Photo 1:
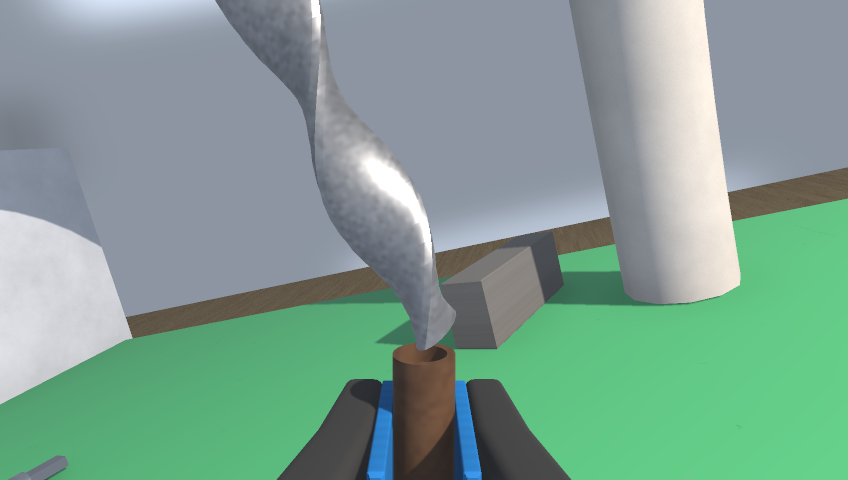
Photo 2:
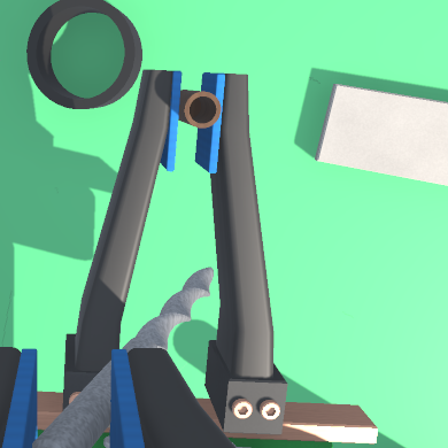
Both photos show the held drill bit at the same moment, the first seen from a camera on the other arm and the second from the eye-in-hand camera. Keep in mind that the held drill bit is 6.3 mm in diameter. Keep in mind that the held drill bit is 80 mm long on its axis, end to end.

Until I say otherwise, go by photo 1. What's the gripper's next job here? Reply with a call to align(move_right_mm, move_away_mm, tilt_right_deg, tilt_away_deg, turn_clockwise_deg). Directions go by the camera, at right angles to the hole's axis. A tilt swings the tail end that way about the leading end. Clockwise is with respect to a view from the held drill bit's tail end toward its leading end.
align(-1.2, 39.3, 26, 3, 0)
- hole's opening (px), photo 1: [424, 353]
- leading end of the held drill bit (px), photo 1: [436, 328]
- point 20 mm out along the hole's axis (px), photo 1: [424, 218]
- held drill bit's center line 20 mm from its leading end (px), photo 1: [305, 68]
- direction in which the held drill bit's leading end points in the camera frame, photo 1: [0.44, 0.88, 0.18]
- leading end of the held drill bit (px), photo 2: [206, 278]
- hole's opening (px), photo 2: [202, 109]
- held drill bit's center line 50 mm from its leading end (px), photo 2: [131, 365]
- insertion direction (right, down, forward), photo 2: [0.00, -0.18, 0.98]
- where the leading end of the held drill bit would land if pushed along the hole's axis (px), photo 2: [193, 259]
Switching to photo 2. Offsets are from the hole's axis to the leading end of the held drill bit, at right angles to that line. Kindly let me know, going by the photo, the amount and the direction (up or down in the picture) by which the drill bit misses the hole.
Down, 39.3 mm
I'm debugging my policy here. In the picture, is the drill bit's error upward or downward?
Downward
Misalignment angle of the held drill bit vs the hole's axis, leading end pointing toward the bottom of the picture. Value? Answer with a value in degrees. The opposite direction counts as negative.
-1
